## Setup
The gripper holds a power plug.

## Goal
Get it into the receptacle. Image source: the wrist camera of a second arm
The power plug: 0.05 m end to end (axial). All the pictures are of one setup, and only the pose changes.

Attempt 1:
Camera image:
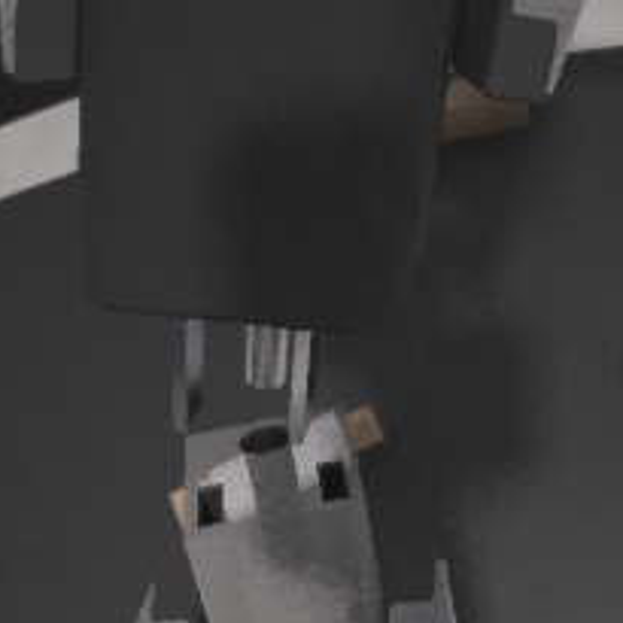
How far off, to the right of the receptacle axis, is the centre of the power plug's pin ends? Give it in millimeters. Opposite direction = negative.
-0.1

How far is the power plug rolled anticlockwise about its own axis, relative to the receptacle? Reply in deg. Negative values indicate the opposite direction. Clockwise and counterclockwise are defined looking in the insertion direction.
-15.2

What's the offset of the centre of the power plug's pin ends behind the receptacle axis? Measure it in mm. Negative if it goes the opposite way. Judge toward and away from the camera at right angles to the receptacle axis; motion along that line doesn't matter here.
11.1

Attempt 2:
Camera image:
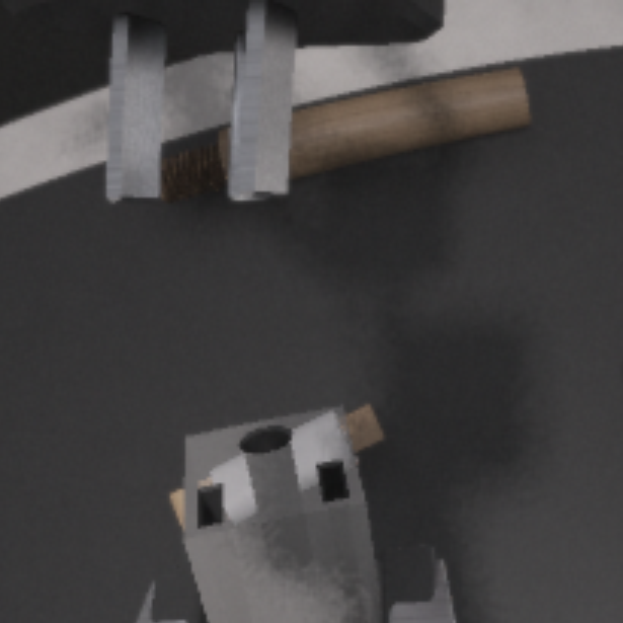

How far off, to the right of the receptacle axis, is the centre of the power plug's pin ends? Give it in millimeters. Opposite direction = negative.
0.6

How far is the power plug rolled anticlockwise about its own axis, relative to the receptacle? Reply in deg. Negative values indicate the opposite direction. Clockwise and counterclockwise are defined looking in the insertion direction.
-26.2

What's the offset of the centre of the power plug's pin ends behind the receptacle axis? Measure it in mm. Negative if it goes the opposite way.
-1.6

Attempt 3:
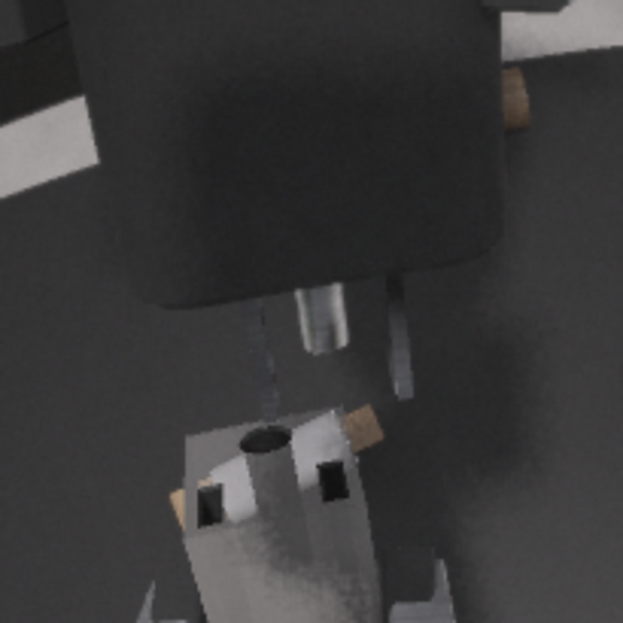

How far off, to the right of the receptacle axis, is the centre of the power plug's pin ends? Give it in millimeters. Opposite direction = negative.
8.1

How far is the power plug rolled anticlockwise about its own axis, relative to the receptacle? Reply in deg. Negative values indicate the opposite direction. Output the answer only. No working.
-0.8

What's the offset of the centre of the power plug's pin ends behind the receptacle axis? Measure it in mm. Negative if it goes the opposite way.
0.1

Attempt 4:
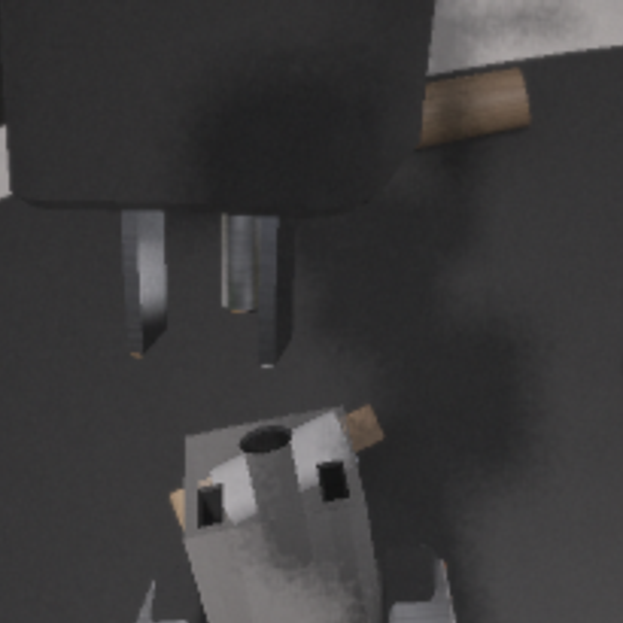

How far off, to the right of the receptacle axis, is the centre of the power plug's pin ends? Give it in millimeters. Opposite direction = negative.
-1.2

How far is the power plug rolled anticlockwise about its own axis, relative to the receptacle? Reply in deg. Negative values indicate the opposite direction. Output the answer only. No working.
-18.3

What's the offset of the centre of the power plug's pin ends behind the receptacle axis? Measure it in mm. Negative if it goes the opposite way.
1.4

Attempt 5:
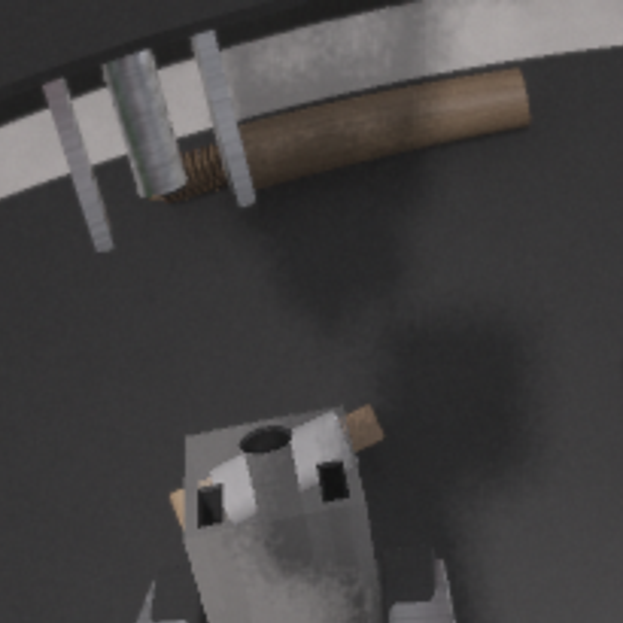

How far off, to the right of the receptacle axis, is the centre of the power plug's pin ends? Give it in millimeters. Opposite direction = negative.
-4.3

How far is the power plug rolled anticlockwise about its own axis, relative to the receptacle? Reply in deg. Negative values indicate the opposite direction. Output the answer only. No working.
7.6

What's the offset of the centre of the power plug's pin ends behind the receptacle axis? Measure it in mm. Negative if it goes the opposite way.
2.1
